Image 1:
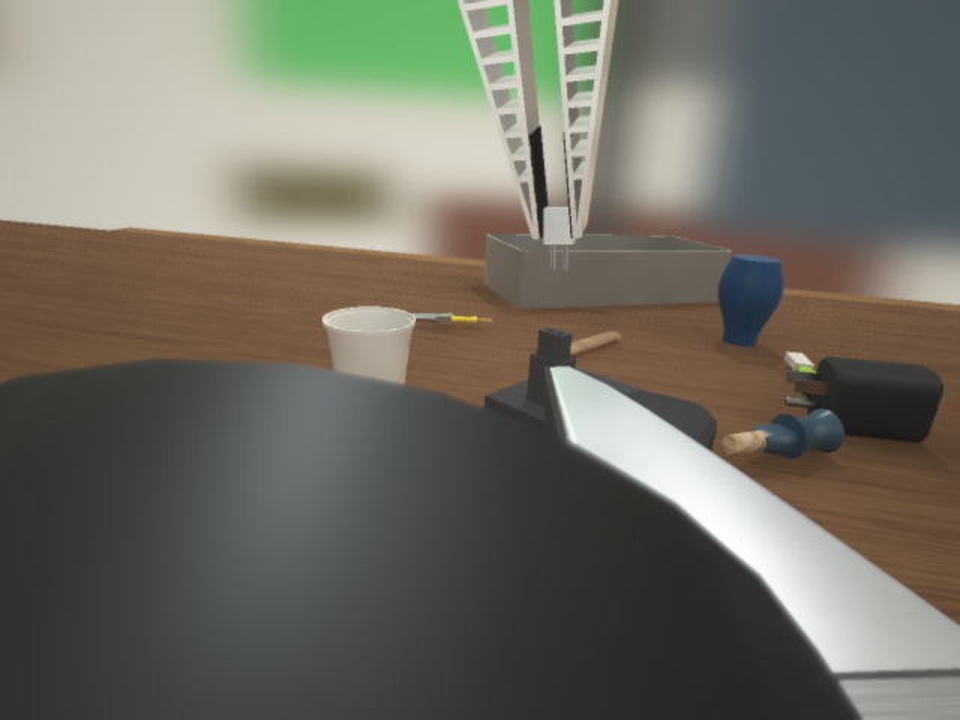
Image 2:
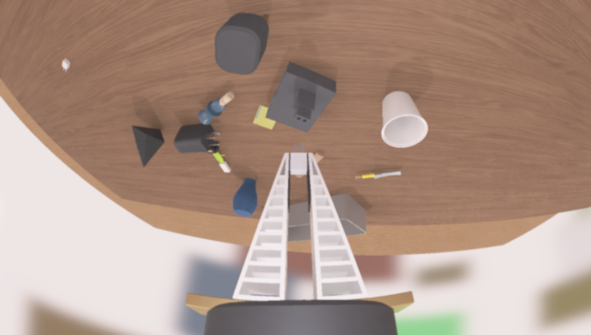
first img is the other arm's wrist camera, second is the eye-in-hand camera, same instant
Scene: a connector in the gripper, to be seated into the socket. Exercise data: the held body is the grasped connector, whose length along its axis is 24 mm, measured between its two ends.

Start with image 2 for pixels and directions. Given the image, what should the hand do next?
Tilt the connector's back end 6 degrees to the left, pivoting on its tip. Twist it 23 degrees clockwise, as seen from its back end. Shift the connector 0.14 cm further from the camera. Then guide it straight in.
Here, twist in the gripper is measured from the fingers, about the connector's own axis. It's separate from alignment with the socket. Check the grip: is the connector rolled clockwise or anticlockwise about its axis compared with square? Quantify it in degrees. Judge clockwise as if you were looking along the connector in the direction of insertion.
Unclear from this view: somewhere between 17 degrees clockwise and 21 degrees anticlockwise. I'd look again from closer, or from another side.
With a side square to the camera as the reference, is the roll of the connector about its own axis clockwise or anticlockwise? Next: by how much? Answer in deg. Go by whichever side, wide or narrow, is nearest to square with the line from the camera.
Hard to tell from this view: probably between 32 degrees clockwise and 6 degrees anticlockwise. I'd look again from closer, or from another side.
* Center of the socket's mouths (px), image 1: (555, 331)
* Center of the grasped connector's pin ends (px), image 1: (559, 269)
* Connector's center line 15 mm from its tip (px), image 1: (559, 231)
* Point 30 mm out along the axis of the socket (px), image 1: (562, 260)
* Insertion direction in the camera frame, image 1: [-0.06, 0.94, 0.33]
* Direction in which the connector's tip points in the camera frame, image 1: [0.03, 0.96, 0.29]
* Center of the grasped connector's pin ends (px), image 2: (298, 143)
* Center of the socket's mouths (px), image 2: (301, 119)
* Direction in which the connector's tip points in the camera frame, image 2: [0.02, -0.85, 0.53]
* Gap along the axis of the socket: 2.63 cm
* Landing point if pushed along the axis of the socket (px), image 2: (302, 118)
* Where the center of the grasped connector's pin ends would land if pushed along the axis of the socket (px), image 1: (553, 332)
